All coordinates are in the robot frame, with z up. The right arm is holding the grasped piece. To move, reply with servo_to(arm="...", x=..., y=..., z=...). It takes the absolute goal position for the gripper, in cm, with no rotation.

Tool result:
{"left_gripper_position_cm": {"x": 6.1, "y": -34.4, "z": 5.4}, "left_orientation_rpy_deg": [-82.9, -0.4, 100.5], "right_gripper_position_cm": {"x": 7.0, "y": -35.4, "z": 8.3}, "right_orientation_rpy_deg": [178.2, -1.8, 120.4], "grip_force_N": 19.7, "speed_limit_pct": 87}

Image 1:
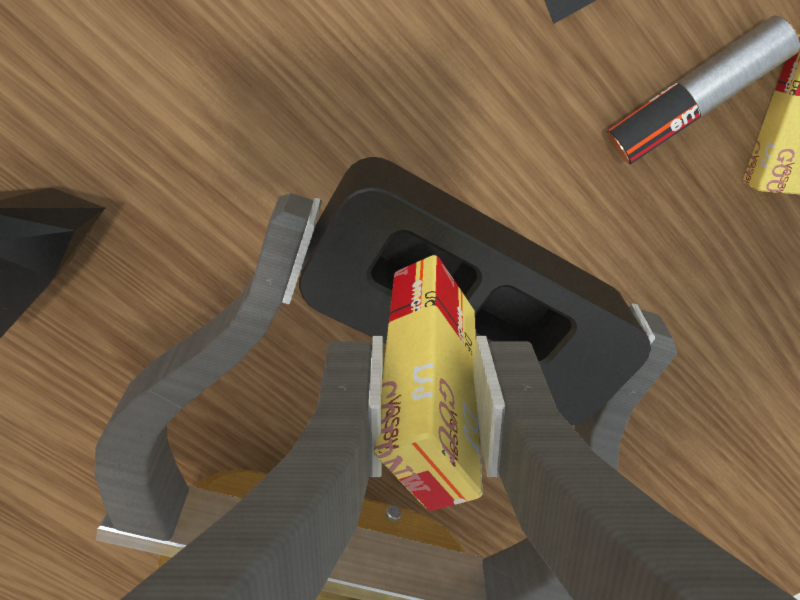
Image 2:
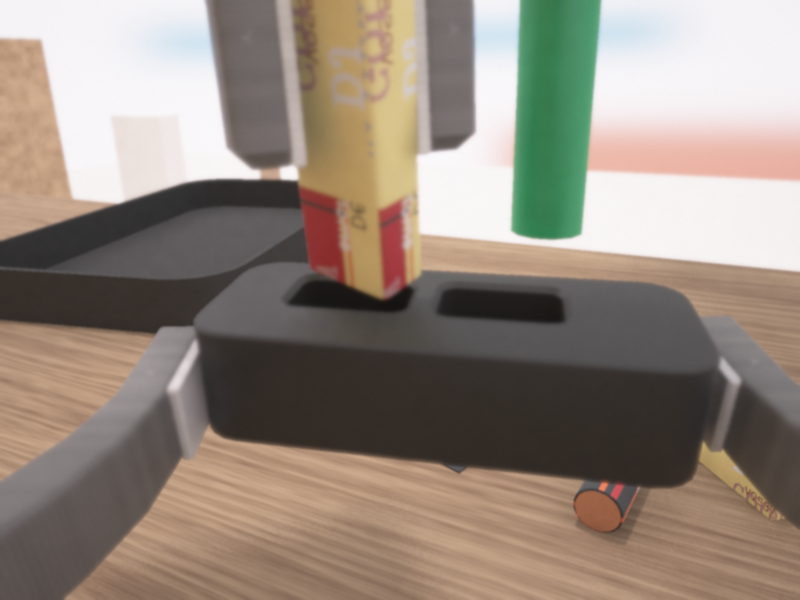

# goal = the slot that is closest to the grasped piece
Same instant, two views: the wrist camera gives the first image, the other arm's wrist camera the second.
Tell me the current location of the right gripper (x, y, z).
{"x": 7.0, "y": -35.4, "z": 8.3}

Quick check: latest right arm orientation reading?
[178.2, -1.8, 120.4]

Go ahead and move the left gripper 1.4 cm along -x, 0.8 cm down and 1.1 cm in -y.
servo_to(arm="left", x=4.7, y=-35.5, z=4.6)
